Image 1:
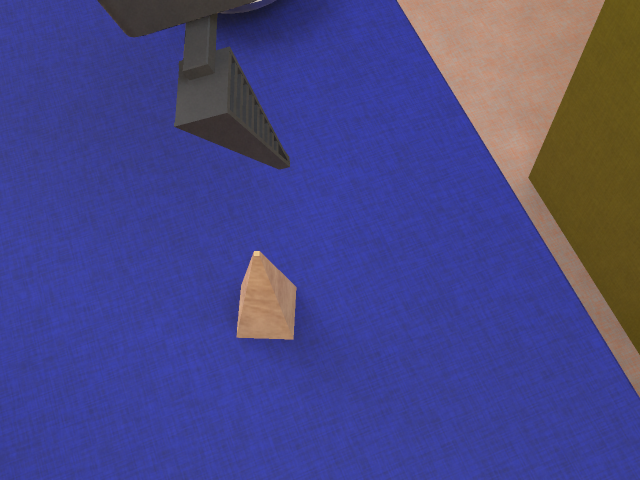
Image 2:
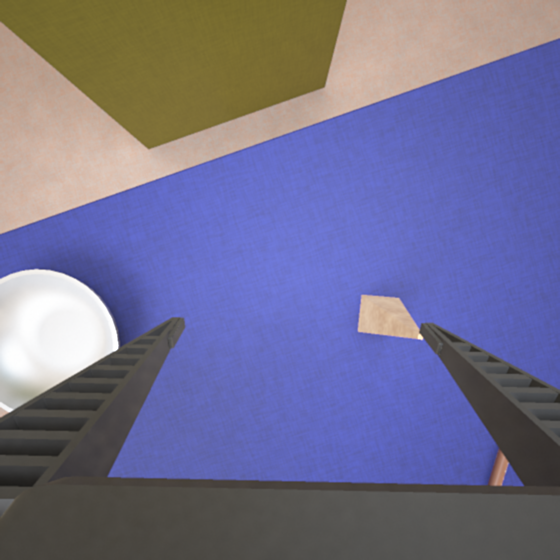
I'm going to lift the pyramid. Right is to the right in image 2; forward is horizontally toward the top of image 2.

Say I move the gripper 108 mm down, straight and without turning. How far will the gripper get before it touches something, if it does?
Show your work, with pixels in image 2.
Path of the gripper's tip: (302, 324) to (291, 295)
Height above the table: 115 mm to 7 mm
After 88 mm, a finger hits the pyramid at (417, 338).
Answer: About 88 mm
